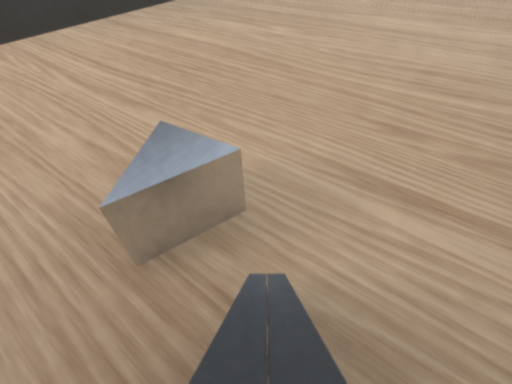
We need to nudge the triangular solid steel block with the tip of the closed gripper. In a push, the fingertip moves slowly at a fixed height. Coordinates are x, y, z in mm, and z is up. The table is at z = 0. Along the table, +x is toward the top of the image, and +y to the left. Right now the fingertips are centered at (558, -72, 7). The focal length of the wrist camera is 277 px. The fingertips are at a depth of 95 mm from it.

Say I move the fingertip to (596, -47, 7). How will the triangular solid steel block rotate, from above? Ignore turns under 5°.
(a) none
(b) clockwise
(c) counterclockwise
c

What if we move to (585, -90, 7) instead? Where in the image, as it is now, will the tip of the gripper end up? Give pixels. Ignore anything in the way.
(307, 219)

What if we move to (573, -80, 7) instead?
(288, 245)
